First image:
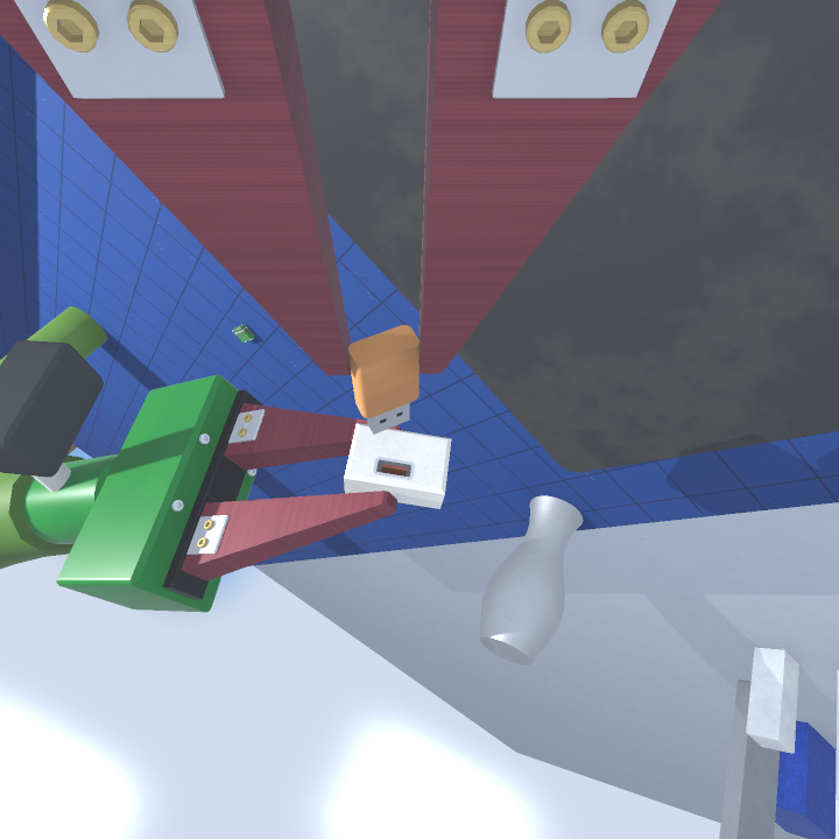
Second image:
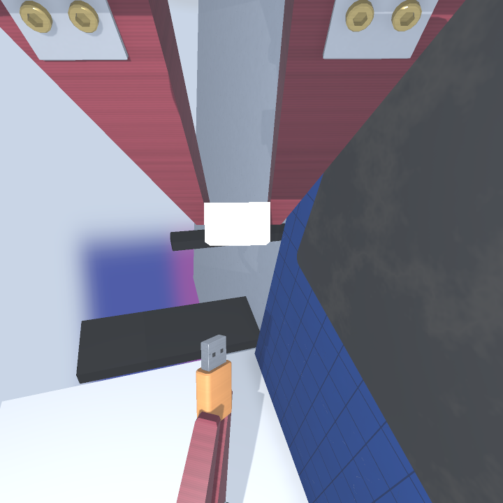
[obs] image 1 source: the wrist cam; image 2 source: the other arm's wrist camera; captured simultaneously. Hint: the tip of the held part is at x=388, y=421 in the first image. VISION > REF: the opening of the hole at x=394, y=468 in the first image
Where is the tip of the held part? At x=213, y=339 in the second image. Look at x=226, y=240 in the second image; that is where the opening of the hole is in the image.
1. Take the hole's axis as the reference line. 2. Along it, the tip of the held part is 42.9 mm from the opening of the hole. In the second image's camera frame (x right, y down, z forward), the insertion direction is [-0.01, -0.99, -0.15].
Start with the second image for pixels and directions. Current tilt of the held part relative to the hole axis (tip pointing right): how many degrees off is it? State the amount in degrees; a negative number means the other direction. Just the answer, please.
0
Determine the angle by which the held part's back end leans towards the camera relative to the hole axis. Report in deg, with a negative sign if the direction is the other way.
4
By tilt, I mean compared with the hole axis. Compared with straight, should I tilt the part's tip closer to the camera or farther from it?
Closer to the camera.
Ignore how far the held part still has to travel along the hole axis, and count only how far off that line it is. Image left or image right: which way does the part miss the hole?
Image left
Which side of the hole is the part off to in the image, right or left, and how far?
Left, 6.3 mm
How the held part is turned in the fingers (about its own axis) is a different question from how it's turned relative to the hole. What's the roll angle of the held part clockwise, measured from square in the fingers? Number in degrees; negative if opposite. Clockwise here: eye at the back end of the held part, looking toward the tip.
-25
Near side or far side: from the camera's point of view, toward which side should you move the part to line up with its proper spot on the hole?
Far side
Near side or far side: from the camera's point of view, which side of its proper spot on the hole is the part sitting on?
Near side
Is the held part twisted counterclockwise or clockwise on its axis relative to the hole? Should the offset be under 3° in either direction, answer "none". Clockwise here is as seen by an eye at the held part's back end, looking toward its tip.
counterclockwise
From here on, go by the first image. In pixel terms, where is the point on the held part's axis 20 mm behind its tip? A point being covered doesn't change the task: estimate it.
x=386, y=382
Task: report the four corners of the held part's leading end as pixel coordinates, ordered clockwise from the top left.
x=367, y=423, x=403, y=408, x=410, y=420, x=373, y=435
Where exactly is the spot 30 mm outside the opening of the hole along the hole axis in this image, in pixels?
x=398, y=428
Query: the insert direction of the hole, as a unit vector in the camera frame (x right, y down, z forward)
[-0.09, 0.52, 0.85]
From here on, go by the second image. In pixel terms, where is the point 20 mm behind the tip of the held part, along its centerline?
x=214, y=383
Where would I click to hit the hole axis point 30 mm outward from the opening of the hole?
x=227, y=308
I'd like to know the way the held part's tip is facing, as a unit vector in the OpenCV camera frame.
[-0.01, -1.00, -0.07]
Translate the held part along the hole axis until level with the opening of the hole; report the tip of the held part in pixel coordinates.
x=211, y=241
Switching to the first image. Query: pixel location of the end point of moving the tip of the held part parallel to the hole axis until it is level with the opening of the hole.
x=383, y=481
